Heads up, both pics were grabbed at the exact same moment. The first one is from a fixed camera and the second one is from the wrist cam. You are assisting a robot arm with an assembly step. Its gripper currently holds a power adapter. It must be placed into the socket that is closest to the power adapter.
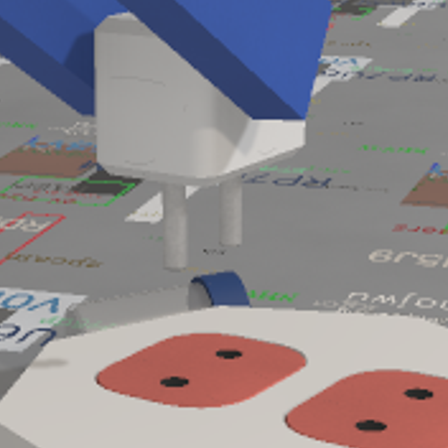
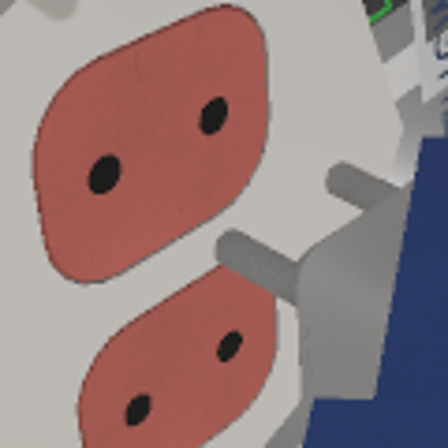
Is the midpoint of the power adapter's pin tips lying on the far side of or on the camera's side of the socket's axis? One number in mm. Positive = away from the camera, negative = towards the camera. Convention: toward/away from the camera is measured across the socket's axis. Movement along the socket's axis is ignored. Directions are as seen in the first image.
0

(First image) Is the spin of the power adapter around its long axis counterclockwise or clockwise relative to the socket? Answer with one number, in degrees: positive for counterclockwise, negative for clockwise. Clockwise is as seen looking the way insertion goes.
0

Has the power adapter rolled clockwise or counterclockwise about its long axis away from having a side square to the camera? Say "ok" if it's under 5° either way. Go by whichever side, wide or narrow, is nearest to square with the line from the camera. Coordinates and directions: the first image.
clockwise
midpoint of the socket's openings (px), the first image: (202, 367)
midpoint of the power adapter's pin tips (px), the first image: (202, 256)
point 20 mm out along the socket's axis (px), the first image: (202, 266)
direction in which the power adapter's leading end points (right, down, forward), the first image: [0.00, 0.95, 0.31]
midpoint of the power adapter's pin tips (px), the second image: (281, 209)
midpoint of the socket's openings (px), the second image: (160, 144)
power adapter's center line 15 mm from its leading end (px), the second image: (377, 259)
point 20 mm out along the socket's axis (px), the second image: (270, 202)
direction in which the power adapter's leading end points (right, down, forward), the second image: [-0.82, -0.38, 0.44]
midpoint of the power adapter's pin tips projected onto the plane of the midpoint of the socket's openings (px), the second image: (160, 144)
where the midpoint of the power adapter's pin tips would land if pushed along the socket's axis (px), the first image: (202, 367)
